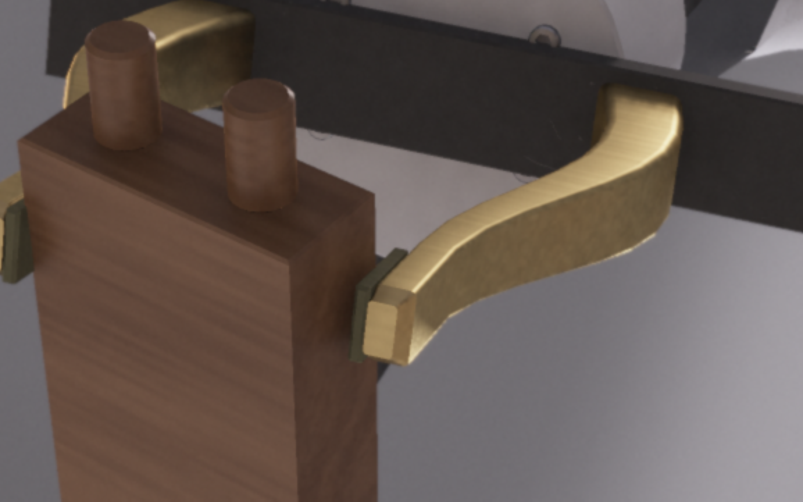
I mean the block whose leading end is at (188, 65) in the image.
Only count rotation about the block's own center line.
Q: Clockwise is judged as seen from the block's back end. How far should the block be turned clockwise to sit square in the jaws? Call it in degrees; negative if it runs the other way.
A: 16
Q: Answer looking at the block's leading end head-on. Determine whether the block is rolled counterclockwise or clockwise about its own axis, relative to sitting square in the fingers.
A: clockwise
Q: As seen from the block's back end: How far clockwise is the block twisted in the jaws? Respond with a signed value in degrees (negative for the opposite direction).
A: -16
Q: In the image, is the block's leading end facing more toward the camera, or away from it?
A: toward
